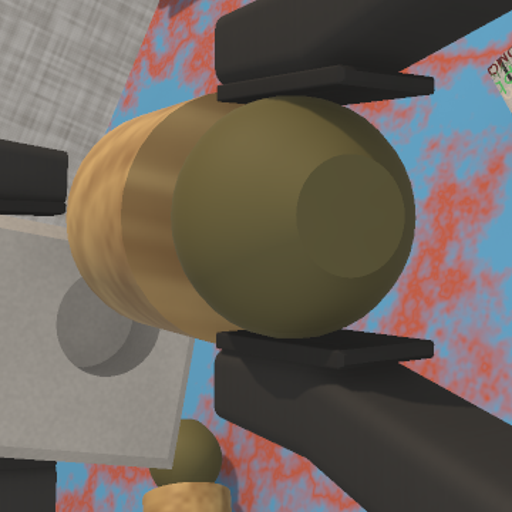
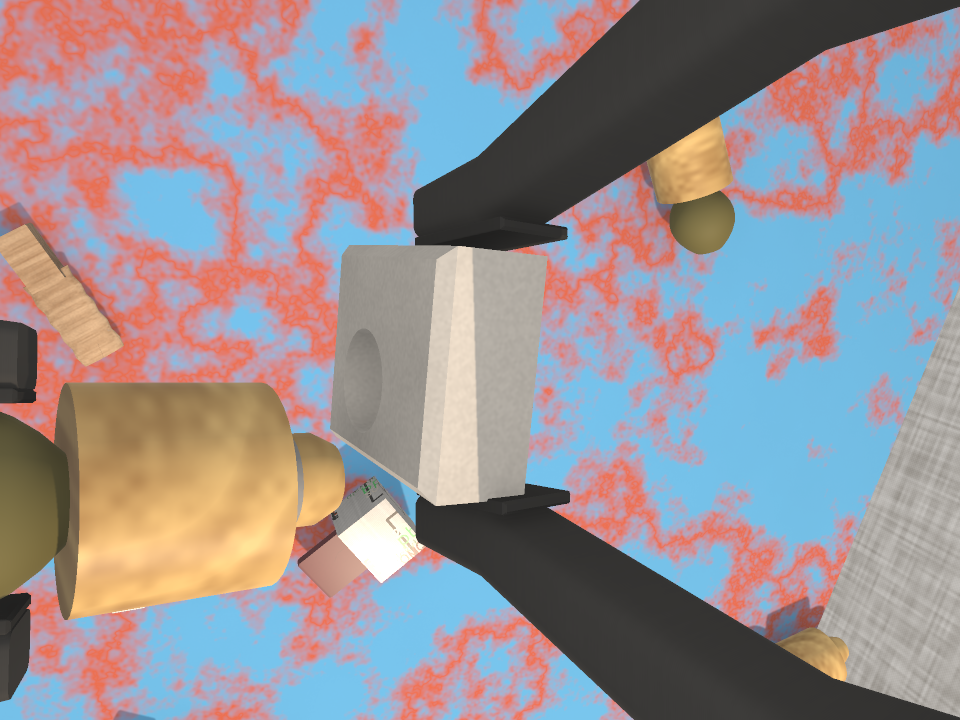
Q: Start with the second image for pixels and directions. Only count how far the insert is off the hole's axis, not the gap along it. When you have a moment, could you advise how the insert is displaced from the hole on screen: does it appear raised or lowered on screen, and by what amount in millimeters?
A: Lowered, 15.2 mm
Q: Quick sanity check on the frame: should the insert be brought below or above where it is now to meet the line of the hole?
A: Above
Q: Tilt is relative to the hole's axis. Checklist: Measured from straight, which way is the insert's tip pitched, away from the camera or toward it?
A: The tip is pitched 5° away from the camera.
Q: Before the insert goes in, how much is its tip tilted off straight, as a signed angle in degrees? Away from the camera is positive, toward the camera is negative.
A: +5°
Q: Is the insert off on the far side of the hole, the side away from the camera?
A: Yes
